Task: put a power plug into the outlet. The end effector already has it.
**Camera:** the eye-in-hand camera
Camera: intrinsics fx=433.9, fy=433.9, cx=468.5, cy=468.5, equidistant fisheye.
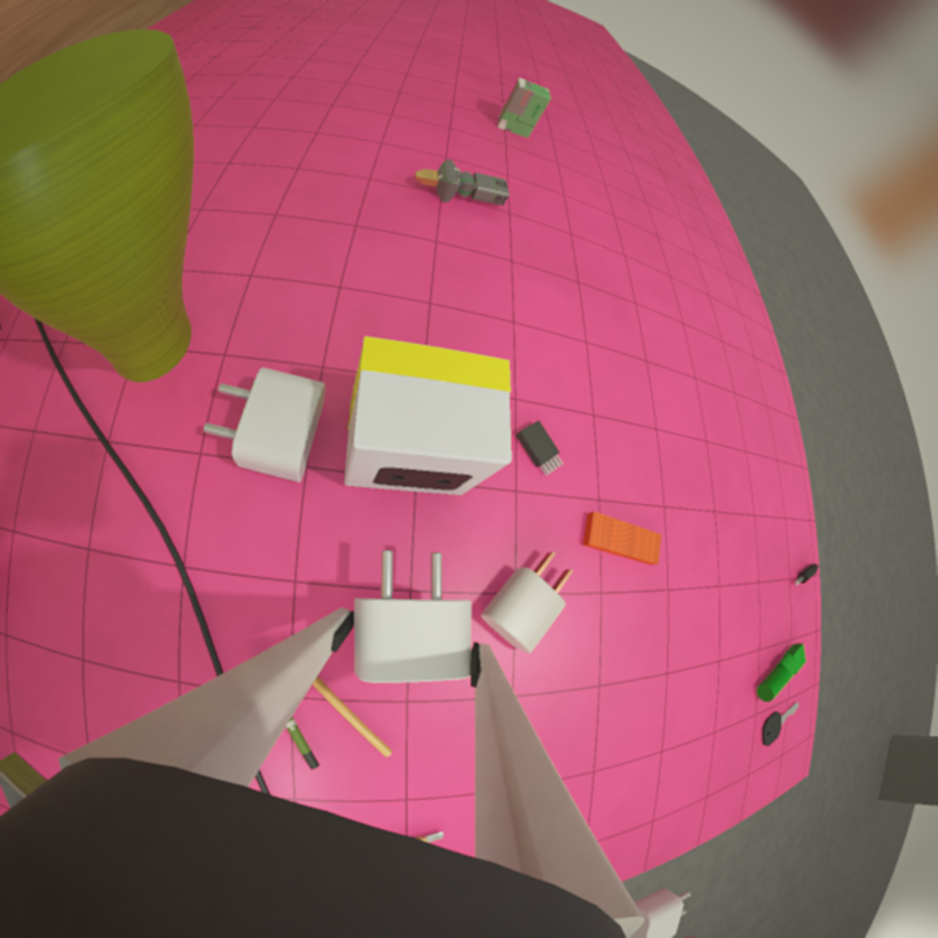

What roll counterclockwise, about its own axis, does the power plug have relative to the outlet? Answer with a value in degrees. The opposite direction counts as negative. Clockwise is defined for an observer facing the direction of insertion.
-2
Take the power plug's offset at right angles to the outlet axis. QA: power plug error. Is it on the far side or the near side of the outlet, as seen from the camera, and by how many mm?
Near side, 4.7 mm
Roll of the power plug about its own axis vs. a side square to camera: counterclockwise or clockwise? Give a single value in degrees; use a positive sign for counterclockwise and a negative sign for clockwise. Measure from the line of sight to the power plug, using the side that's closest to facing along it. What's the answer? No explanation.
-14
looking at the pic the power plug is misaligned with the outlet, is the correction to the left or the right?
to the right
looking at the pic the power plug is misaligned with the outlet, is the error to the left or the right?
to the left
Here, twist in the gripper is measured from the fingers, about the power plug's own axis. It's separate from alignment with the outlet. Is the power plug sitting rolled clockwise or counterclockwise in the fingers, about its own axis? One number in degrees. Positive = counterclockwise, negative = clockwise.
-17
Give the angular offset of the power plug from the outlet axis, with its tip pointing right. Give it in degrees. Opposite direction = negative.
-1
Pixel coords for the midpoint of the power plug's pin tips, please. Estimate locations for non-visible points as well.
x=412, y=551
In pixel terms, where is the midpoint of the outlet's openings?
x=420, y=480
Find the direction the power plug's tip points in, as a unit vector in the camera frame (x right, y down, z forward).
[-0.01, -0.96, 0.29]
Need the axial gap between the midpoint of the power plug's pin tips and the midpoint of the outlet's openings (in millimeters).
29.0 mm
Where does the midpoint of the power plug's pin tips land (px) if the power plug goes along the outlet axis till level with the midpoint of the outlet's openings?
x=414, y=476
